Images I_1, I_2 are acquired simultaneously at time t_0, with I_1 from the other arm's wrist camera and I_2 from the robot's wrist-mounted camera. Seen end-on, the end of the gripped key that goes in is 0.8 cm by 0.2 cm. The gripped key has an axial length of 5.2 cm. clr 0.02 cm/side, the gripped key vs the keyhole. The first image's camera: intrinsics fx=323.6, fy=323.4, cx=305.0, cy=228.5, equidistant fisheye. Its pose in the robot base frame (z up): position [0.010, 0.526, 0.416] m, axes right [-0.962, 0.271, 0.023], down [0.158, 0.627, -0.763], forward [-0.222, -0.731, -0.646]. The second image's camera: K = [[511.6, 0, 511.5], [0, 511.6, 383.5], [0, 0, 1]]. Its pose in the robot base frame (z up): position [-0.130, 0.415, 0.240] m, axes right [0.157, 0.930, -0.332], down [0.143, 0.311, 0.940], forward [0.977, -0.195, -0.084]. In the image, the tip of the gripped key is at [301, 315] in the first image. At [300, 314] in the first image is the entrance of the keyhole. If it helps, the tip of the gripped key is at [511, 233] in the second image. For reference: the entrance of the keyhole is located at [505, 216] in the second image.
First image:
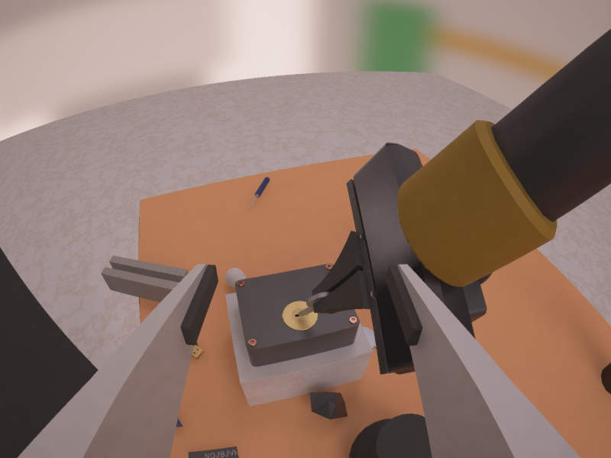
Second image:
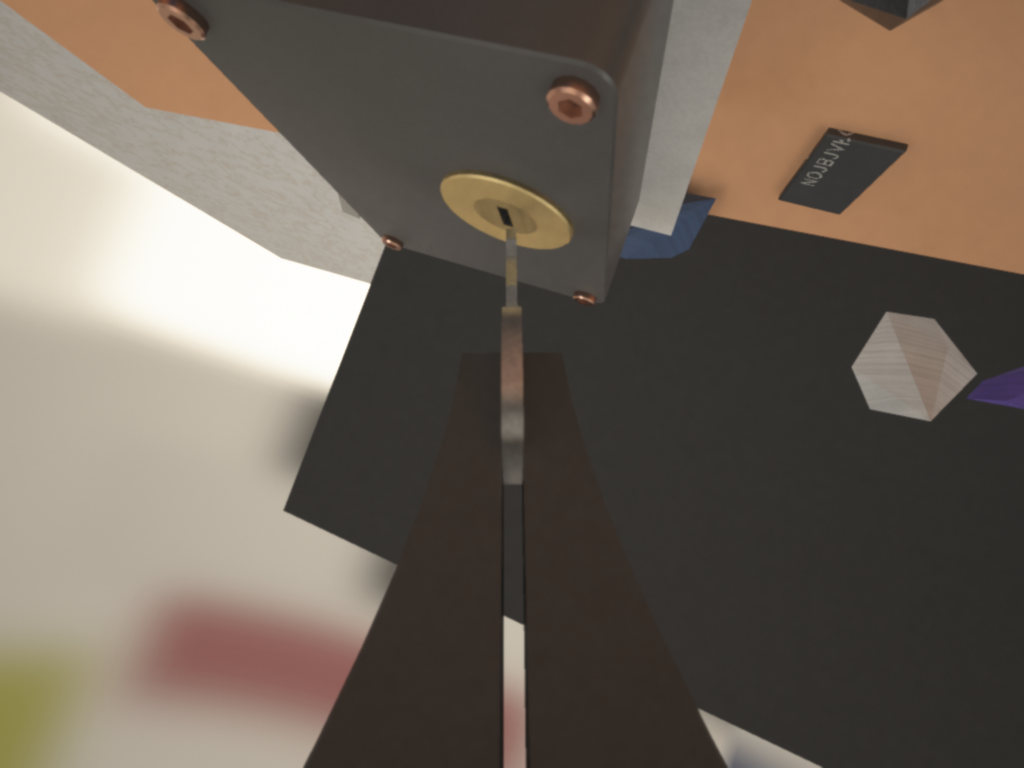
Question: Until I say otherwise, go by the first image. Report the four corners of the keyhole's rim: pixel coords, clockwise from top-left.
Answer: [294, 314], [304, 312], [305, 315], [295, 317]

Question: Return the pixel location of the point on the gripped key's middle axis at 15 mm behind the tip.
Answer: [310, 309]

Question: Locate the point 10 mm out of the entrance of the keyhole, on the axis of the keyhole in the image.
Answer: [300, 307]

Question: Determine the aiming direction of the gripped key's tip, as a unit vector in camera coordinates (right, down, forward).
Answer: [-0.49, 0.47, 0.74]

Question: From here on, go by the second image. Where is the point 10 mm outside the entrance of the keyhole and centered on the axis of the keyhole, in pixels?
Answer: [489, 261]

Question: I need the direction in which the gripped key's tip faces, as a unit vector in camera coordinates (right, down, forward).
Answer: [-0.01, -0.86, 0.51]

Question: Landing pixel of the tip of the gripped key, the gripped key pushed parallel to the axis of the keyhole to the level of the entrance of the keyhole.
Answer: [516, 219]

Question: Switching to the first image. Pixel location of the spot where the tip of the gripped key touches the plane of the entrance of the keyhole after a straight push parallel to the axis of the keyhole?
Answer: [301, 317]

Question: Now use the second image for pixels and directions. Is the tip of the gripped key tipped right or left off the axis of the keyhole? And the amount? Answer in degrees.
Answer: Left, 14°

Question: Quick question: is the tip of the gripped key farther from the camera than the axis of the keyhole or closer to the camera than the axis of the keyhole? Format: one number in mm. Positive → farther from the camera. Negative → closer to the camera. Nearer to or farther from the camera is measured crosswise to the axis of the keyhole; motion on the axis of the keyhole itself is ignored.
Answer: -0.8

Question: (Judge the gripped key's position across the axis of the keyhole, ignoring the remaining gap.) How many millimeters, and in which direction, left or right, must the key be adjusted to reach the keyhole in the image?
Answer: 2.3 mm, left

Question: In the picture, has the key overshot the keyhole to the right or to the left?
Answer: It has overshot to the right.

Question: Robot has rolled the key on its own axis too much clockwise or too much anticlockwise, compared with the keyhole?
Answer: clockwise

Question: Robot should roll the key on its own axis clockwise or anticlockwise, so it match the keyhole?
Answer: anticlockwise

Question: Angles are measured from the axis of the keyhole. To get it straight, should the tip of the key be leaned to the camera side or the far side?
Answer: Lean it 29° to the camera side.

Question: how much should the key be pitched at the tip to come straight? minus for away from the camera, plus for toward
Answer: +29°
